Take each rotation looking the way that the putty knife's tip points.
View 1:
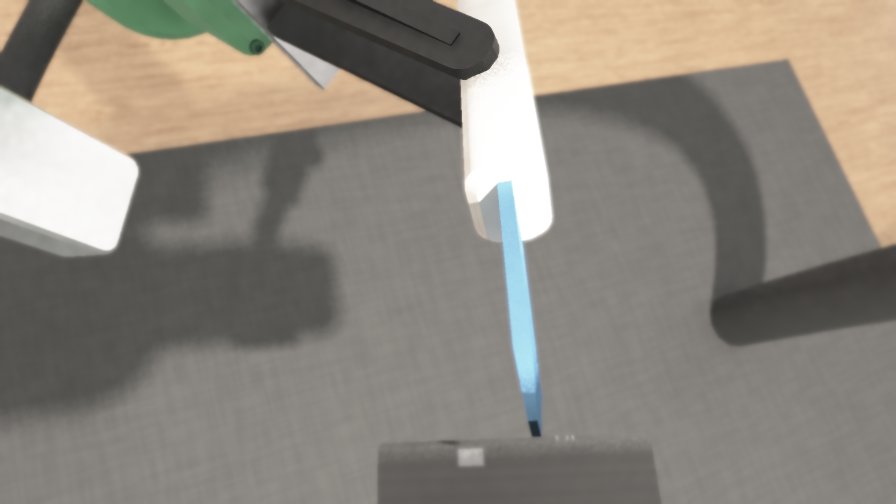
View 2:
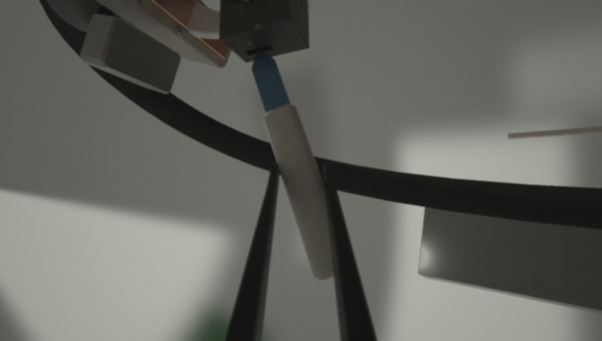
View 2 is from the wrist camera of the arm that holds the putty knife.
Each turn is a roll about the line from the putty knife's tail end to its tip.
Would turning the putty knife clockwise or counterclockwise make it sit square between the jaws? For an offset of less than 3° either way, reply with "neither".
clockwise
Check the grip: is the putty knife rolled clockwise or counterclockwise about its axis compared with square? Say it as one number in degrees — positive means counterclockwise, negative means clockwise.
11.3
